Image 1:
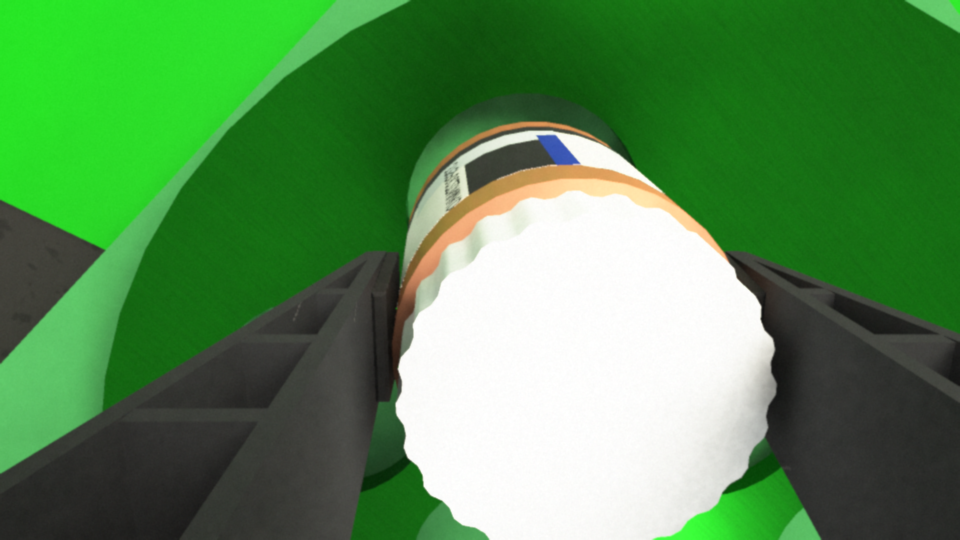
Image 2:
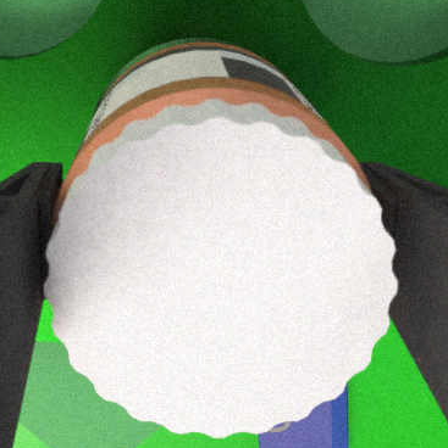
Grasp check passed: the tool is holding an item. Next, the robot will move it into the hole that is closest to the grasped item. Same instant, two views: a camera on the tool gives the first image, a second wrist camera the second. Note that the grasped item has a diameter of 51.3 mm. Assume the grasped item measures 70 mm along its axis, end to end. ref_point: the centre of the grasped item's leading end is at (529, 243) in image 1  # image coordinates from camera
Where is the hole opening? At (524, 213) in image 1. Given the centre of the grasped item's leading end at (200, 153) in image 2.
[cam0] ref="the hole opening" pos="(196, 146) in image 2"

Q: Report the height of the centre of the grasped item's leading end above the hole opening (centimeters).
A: 1.5
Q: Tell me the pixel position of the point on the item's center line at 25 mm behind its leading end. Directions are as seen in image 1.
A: (544, 282)
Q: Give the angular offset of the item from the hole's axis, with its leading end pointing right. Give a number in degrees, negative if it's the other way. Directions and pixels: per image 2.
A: 1
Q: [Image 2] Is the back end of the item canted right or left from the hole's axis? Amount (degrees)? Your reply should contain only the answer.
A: 1° left
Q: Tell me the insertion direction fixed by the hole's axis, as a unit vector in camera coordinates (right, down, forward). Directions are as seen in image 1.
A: [-0.02, -0.31, 0.95]
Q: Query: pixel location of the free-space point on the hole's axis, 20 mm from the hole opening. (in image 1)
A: (531, 237)
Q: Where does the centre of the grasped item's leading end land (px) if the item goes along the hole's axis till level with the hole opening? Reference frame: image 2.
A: (196, 136)
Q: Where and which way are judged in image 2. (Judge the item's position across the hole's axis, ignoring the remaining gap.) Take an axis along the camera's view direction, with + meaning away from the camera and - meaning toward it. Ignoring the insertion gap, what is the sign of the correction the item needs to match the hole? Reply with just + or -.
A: +
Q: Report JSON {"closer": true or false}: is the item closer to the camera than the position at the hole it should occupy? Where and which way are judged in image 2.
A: {"closer": true}
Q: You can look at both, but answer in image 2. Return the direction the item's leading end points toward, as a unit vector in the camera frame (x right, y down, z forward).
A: [0.05, -0.30, 0.95]
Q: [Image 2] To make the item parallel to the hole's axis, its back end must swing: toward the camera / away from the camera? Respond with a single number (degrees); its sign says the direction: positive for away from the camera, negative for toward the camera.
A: 1
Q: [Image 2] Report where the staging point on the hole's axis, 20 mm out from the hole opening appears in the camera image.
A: (201, 169)
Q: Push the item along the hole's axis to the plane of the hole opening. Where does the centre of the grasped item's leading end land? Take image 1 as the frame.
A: (524, 224)
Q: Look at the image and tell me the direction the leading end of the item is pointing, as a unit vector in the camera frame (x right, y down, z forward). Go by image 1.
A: [-0.05, -0.32, 0.95]
